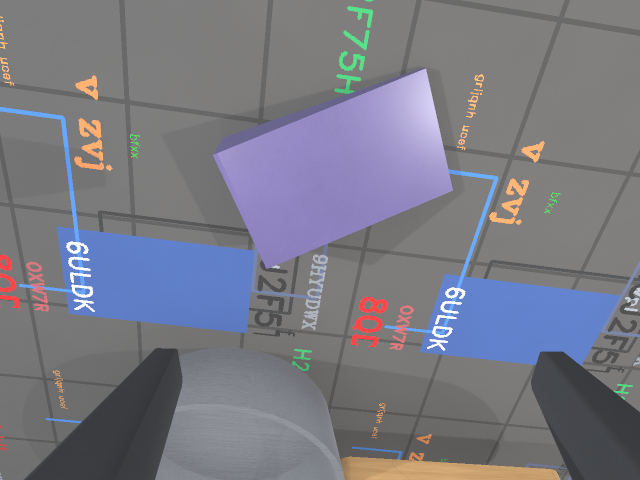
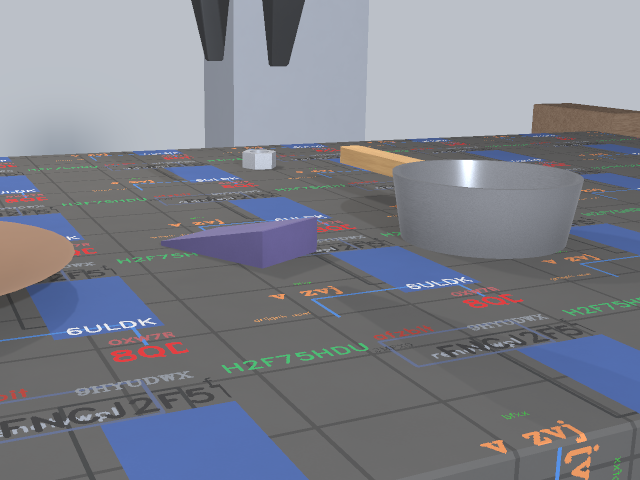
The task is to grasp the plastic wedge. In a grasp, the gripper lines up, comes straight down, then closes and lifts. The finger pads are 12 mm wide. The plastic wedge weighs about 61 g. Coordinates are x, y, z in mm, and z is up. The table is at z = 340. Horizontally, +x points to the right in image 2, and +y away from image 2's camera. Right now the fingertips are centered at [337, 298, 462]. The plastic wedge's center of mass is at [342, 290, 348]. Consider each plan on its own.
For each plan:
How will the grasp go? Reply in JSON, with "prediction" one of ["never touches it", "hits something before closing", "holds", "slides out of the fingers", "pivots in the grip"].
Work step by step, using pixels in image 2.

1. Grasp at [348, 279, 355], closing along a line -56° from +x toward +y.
Open fingertips: [231, 221] and [293, 246]
Their height above the table: 15 mm
Way in: clear.
The fingers overlap it by 9 mm from their tips.
They meet a corner or a slope.
That's too steep for friction to hold.
Answer: {"prediction": "slides out of the fingers"}

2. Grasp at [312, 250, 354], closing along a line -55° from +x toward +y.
Open fingertips: [171, 231] and [230, 258]
Their height above the table: 14 mm
Way in: clear.
Between the pads: nothing. They close 12 mm to the side of it.
Answer: {"prediction": "never touches it"}
